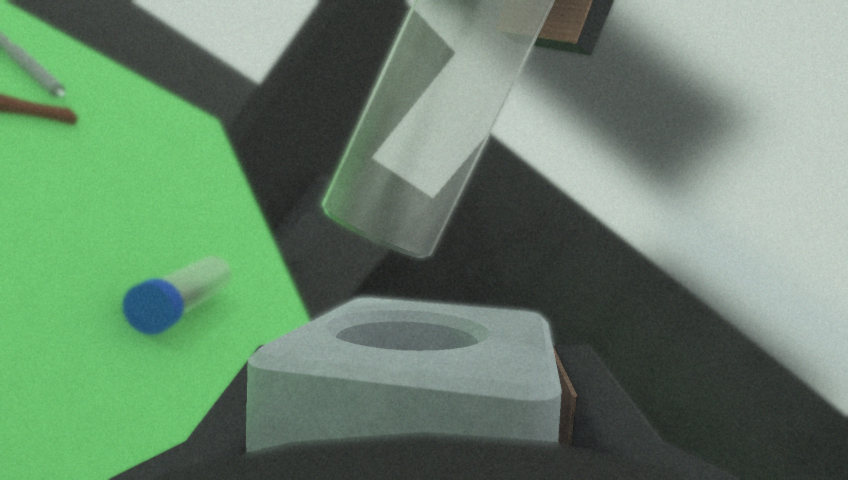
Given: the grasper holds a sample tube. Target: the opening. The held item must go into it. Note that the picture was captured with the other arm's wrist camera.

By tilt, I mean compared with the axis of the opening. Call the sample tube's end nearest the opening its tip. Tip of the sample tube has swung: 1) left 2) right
1
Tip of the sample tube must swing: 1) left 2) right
2
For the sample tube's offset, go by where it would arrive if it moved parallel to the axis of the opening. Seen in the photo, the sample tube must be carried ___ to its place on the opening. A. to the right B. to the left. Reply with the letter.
A
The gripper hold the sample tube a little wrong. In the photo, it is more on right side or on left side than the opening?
Left side
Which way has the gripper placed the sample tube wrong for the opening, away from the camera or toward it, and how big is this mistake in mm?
Away from the camera, 3.5 mm.
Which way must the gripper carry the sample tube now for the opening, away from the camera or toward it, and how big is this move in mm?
Toward the camera, 3.5 mm.
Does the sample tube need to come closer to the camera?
Yes.
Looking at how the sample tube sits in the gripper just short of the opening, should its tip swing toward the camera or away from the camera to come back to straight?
Its tip should swing 4° toward the camera.
